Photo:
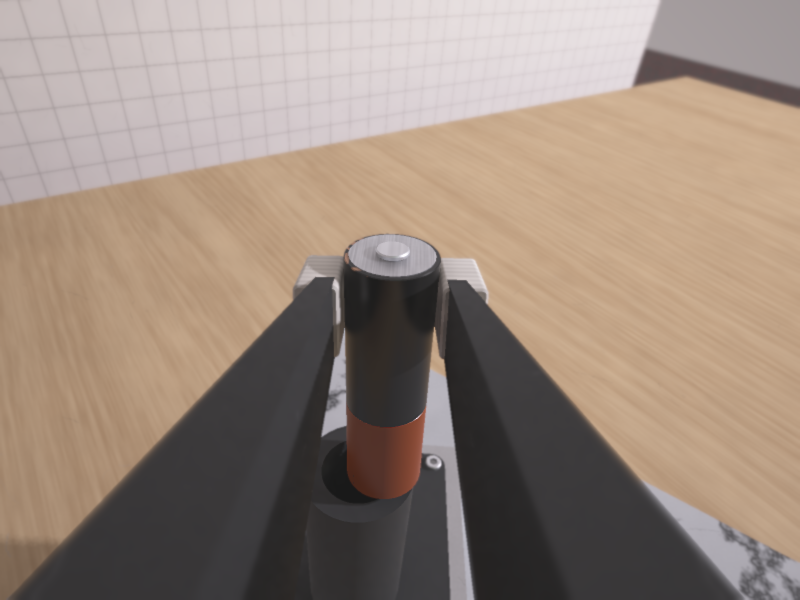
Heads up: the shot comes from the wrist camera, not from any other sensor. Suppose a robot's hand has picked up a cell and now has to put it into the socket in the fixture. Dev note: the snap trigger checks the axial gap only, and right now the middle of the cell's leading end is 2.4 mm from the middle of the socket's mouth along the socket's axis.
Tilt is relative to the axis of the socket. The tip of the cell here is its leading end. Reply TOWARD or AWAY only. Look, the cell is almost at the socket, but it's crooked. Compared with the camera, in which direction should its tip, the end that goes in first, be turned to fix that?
AWAY
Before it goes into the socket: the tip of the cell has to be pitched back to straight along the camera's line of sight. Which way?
Away from the lens
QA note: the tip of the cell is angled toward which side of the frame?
Right
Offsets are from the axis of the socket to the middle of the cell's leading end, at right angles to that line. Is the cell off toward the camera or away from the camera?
toward the camera
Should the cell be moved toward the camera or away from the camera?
away from the camera
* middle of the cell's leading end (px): x=383, y=468
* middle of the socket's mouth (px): x=359, y=469
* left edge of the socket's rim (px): x=321, y=467
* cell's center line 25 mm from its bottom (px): x=386, y=405
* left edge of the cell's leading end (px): x=347, y=467
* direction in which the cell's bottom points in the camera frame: [-0.04, 0.84, 0.55]
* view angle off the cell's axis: 39 degrees
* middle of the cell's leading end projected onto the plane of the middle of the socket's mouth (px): x=383, y=473
